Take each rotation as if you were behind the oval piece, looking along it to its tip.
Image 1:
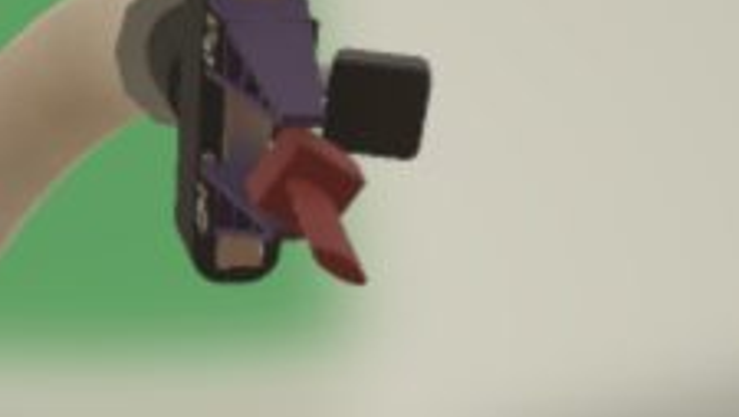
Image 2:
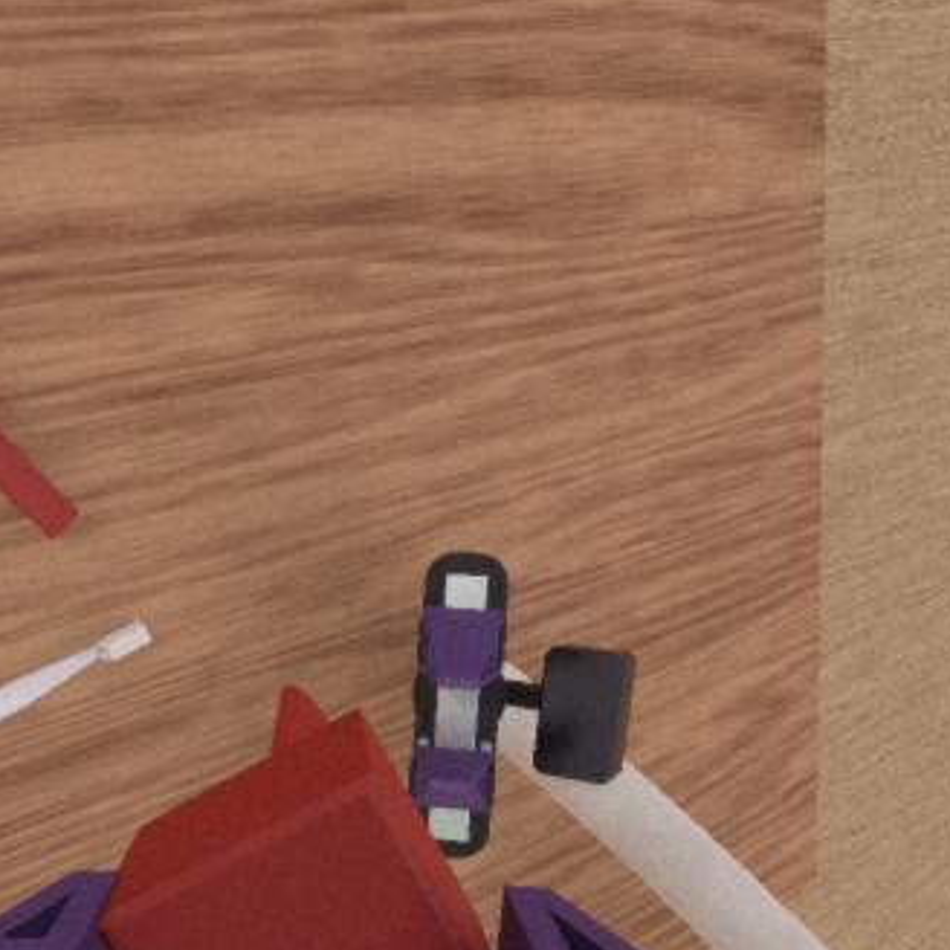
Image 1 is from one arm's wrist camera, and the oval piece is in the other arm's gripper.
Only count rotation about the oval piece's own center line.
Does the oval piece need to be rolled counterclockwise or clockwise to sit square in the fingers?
clockwise
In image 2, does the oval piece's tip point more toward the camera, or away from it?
away
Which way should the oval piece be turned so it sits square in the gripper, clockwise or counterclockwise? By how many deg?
clockwise, 31.3°
